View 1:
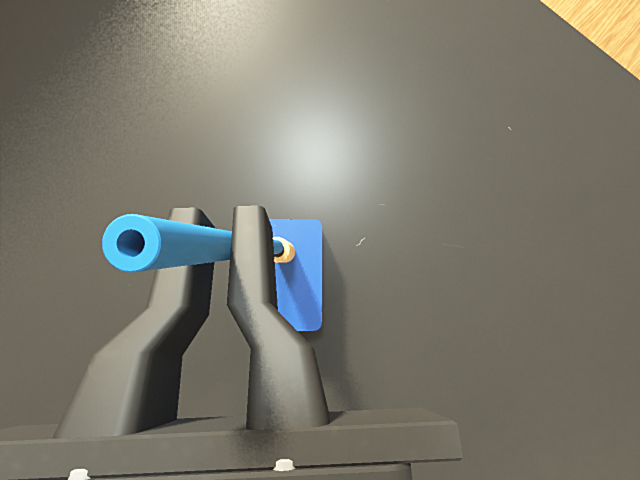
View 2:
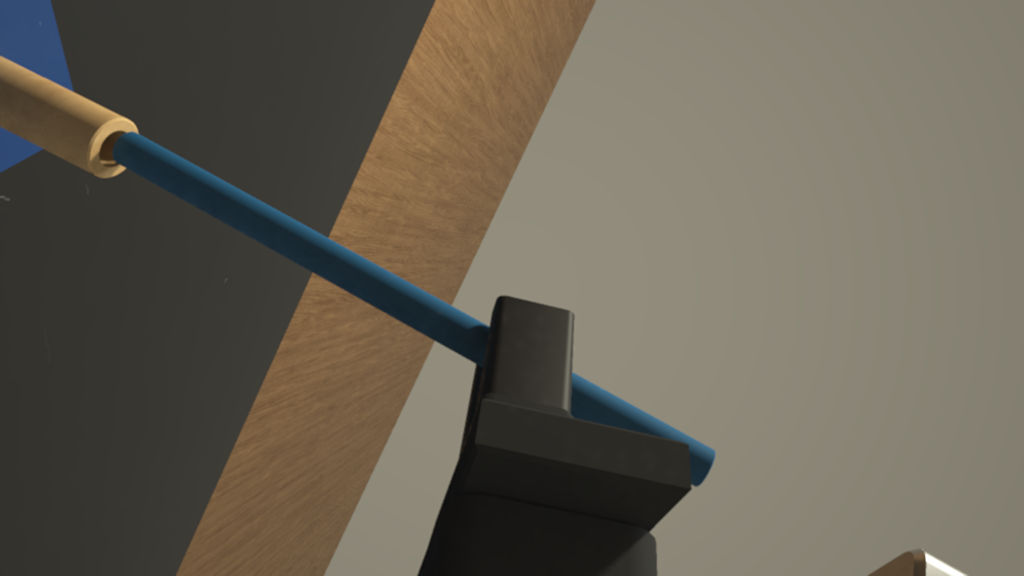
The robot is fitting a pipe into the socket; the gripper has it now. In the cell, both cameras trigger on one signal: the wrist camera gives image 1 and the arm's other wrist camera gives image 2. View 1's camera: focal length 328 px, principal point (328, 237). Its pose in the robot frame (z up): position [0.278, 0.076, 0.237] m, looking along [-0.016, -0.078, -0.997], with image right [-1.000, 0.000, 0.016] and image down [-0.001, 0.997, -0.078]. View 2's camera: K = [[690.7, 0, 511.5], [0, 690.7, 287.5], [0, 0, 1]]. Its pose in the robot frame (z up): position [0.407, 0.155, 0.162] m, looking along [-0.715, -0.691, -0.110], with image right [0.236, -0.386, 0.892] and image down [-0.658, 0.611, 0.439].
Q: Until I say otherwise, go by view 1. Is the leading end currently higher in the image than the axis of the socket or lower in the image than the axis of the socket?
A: higher
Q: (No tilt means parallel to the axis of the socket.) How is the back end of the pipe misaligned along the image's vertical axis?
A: Tilted down
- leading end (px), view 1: (276, 246)
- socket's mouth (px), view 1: (277, 249)
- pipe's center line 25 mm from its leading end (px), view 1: (268, 246)
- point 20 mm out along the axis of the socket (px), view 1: (271, 248)
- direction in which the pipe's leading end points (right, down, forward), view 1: [-0.02, 0.03, 1.00]
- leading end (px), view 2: (127, 148)
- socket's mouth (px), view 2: (115, 149)
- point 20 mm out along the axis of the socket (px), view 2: (195, 189)
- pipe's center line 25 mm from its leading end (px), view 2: (223, 201)
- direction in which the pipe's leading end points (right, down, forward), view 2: [-0.87, -0.47, 0.14]
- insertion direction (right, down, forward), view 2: [-0.89, -0.44, 0.11]
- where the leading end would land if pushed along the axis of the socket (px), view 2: (121, 145)
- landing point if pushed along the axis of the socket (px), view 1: (276, 246)
